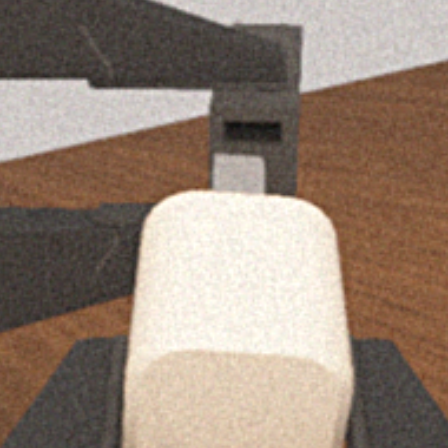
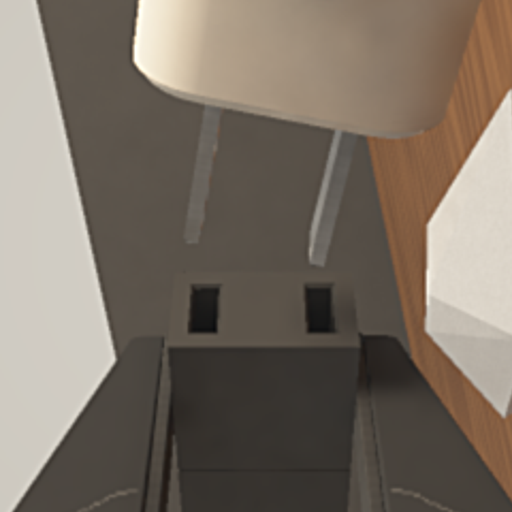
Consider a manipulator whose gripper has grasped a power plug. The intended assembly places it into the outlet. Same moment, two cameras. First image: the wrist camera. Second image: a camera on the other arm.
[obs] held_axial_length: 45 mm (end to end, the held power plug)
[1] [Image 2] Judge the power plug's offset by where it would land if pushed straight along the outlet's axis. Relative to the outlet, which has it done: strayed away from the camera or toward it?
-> toward

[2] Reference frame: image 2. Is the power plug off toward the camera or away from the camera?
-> toward the camera

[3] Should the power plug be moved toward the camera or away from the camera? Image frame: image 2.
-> away from the camera

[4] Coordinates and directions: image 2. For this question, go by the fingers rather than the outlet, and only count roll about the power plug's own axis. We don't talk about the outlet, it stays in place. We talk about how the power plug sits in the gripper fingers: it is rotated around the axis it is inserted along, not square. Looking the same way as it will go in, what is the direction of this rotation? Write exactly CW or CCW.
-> CW

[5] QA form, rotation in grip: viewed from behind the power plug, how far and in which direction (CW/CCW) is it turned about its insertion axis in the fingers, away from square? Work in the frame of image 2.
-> 5° CW

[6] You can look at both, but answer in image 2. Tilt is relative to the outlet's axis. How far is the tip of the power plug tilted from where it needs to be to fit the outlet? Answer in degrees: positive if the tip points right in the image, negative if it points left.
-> -10°

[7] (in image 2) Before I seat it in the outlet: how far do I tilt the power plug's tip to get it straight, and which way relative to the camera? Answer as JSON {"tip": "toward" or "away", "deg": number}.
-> {"tip": "away", "deg": 4}

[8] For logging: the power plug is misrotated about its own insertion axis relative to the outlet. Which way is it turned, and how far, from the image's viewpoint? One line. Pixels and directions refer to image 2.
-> clockwise 5 degrees

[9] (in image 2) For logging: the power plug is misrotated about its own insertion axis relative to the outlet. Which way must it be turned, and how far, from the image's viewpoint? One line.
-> counterclockwise 5 degrees

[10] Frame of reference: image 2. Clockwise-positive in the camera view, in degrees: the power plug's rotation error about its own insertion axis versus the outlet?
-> 5°

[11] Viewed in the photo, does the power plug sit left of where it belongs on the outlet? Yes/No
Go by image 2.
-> Yes
